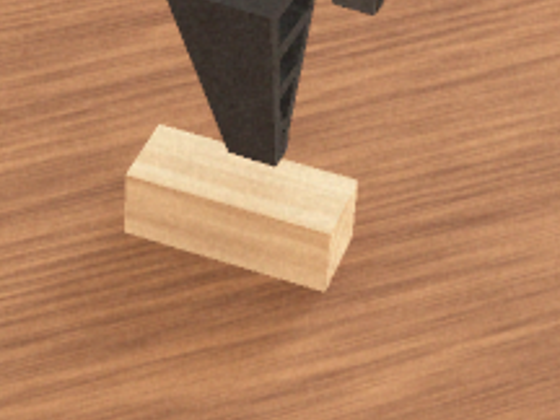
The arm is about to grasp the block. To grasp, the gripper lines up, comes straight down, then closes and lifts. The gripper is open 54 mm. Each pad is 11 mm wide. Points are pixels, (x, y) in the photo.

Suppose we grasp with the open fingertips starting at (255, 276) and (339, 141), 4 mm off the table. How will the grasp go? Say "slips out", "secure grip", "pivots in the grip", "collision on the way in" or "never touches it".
secure grip
